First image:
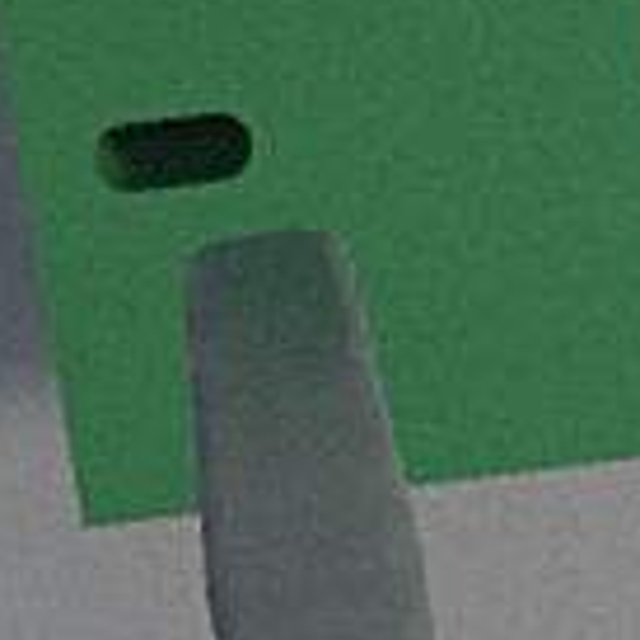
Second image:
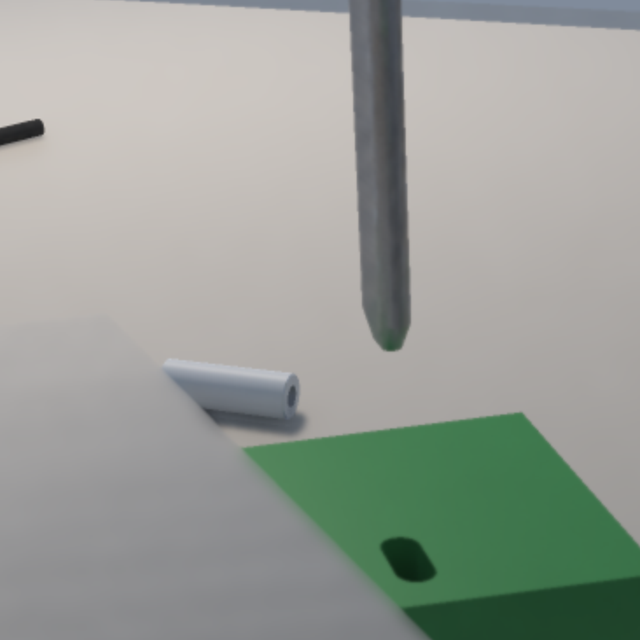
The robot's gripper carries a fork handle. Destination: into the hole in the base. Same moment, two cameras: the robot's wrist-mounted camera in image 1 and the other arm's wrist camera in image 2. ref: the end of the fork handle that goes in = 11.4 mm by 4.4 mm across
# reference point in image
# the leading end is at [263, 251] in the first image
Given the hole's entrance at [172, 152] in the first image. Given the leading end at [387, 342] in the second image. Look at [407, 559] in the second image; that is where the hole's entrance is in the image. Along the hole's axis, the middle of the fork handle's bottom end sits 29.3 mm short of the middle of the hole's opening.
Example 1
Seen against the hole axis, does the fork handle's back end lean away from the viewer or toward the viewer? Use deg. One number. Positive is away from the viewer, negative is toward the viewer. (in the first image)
-1
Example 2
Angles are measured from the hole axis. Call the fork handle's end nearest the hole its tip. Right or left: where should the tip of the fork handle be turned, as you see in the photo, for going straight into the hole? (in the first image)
right
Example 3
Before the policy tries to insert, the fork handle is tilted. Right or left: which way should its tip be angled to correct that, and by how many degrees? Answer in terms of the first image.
Right, 2 degrees
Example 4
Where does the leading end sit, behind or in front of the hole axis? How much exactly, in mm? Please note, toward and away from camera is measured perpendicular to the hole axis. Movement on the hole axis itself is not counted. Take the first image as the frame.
in front, 2 mm
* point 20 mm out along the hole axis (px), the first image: [169, 232]
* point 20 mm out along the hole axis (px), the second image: [407, 426]
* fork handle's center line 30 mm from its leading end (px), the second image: [378, 118]
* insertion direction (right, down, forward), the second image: [0.09, 0.90, 0.43]
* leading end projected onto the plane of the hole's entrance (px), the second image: [388, 536]
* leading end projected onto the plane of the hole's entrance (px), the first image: [257, 132]
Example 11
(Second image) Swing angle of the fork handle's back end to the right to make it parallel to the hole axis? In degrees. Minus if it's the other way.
2
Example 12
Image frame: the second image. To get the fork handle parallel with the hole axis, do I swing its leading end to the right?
no
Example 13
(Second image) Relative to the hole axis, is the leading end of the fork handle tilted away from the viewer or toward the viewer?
toward
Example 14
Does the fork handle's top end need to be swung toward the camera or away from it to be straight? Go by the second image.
The top end needs to be swung toward the camera.
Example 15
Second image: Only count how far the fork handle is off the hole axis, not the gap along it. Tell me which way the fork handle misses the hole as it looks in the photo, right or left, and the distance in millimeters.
Left, 3 millimeters
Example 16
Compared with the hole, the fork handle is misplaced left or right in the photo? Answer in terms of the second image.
Left
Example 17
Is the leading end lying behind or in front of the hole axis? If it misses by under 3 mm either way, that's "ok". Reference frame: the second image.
behind
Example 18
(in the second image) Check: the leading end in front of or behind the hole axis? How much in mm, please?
behind, 6 mm
